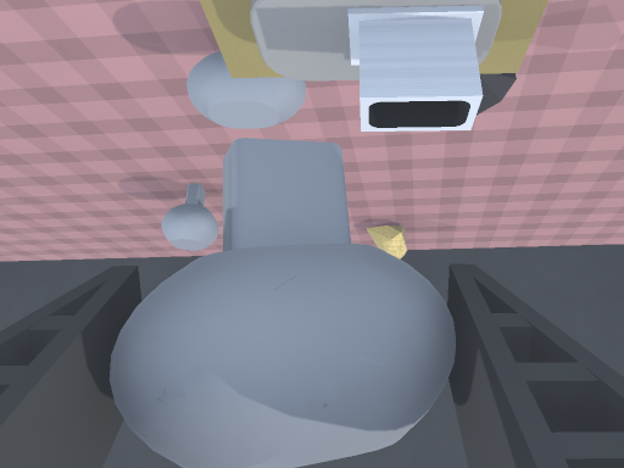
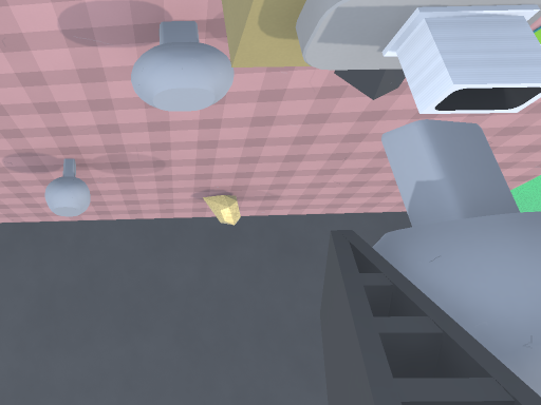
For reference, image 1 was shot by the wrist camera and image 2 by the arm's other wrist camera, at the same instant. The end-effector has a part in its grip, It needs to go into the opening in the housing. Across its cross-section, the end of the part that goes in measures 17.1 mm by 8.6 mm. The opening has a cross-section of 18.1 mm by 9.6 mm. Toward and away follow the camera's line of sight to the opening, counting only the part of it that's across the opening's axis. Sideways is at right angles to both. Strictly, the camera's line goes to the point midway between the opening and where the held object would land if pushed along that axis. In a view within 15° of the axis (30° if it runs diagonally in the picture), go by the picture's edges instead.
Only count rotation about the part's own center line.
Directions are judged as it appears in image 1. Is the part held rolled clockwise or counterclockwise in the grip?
Clockwise
